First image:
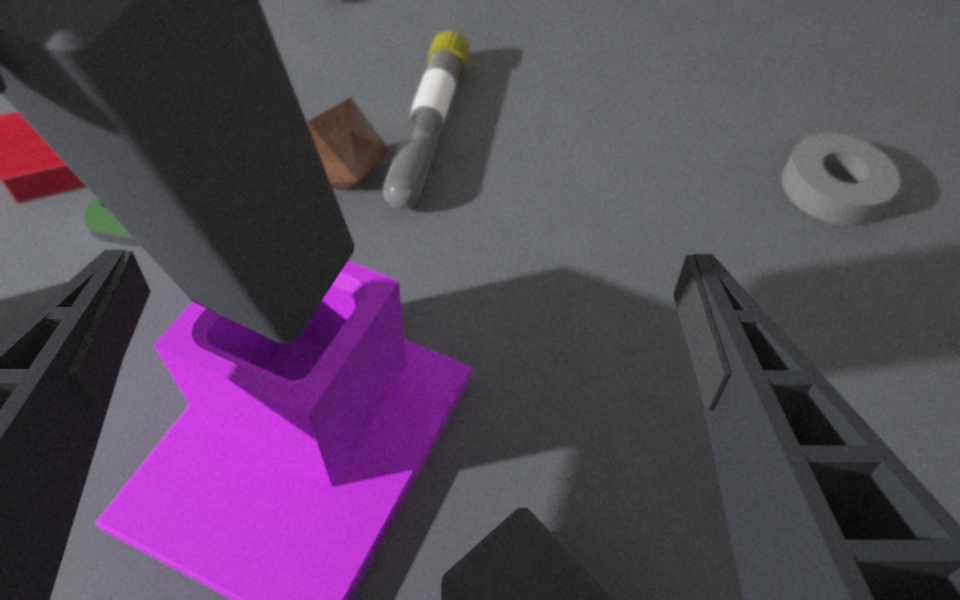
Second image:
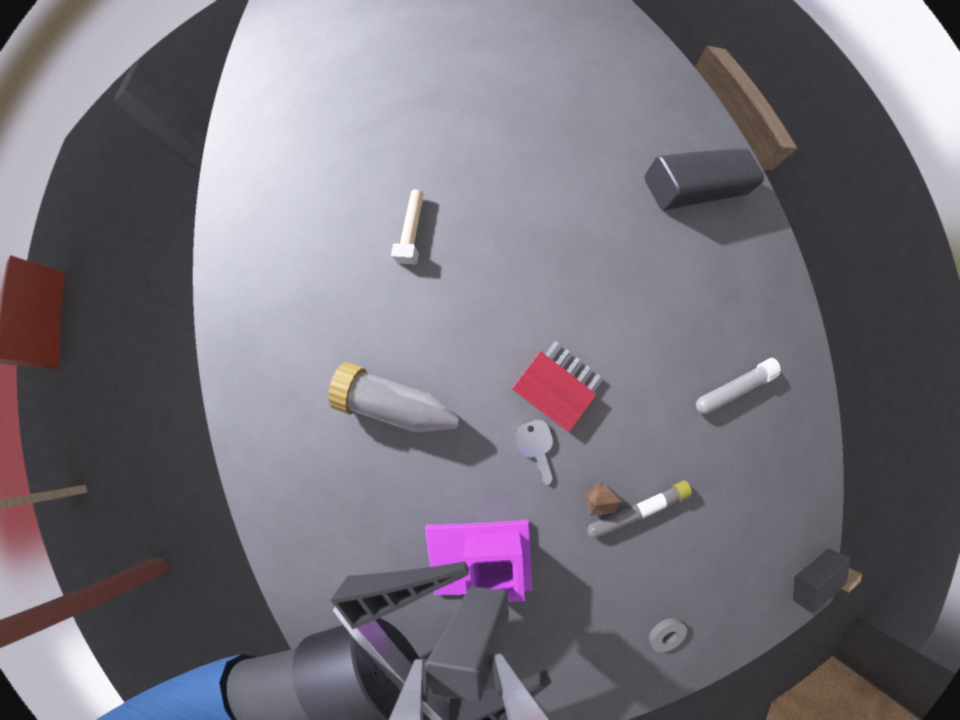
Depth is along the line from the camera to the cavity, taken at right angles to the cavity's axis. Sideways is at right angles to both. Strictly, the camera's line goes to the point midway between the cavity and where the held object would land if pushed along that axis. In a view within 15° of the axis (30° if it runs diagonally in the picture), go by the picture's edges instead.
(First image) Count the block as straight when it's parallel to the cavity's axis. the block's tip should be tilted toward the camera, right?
yes

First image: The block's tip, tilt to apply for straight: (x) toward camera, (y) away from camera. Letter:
x

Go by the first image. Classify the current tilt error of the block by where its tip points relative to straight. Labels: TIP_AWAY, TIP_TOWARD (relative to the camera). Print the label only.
TIP_AWAY

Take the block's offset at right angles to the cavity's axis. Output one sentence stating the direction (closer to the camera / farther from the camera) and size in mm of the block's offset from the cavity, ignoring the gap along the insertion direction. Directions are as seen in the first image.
The block is 5.0 mm closer to the camera.

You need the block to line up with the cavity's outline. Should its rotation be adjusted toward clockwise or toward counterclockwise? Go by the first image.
It should be adjusted toward counterclockwise.

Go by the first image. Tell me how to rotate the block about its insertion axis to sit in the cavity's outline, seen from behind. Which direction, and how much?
Counterclockwise, 2 degrees

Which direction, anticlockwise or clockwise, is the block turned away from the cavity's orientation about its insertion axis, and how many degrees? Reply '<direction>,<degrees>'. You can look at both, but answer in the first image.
clockwise,2

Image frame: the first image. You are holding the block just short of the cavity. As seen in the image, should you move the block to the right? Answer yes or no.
No

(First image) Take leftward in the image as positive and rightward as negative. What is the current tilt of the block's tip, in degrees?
-8°

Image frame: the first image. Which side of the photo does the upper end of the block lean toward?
The left.

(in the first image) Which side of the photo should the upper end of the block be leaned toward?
The right.
